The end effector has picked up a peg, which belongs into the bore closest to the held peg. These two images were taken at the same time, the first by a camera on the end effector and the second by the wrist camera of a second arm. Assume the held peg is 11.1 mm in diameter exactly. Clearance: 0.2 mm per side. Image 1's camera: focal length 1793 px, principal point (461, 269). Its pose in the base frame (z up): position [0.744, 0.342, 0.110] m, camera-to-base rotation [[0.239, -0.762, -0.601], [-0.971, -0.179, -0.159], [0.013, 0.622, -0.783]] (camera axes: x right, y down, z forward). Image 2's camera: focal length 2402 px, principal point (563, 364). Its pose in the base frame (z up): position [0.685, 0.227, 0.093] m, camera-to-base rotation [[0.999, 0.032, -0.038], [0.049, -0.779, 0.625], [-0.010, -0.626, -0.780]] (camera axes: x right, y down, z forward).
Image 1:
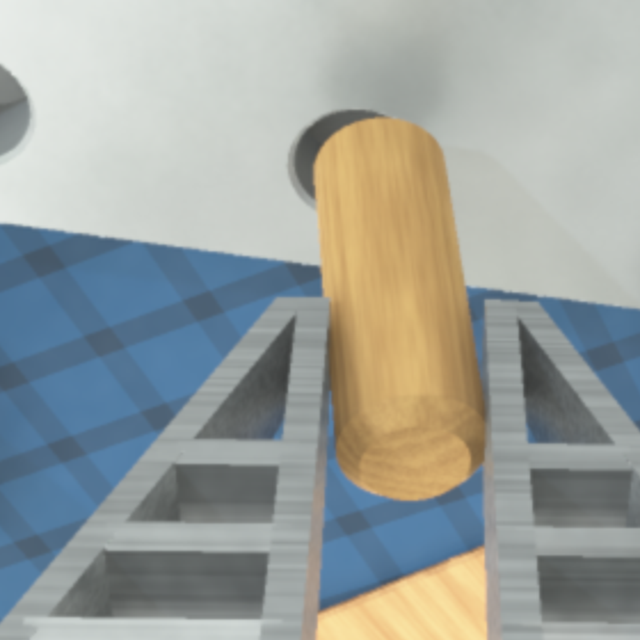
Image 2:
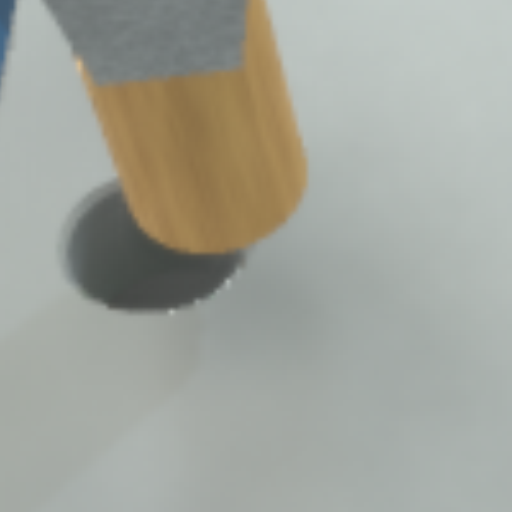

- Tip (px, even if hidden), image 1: (378, 158)
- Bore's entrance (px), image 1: (357, 167)
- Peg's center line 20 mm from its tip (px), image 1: (398, 322)
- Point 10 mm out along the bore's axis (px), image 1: (354, 235)
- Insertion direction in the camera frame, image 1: [-0.01, -0.62, 0.78]
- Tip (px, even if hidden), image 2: (222, 195)
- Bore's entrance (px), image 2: (156, 239)
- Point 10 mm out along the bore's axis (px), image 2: (132, 129)
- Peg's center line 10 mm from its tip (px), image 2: (190, 93)
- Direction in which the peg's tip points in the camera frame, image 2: [0.06, 0.54, 0.84]
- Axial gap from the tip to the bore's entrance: 5 mm
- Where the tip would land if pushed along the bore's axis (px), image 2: (232, 252)
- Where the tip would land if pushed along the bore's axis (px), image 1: (379, 123)

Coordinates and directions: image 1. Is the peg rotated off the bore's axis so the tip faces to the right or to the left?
Left

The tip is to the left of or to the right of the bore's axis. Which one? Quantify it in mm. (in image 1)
2 mm right

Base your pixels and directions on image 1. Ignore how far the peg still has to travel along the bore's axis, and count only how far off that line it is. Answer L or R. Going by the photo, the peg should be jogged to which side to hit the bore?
L

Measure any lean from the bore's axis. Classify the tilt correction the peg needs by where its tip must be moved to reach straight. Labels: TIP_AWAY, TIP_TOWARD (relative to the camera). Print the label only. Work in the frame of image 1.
TIP_AWAY

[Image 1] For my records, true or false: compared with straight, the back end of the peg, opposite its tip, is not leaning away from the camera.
False

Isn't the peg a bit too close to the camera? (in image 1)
Yes

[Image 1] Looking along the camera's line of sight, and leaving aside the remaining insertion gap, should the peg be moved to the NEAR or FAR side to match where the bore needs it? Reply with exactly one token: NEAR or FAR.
FAR
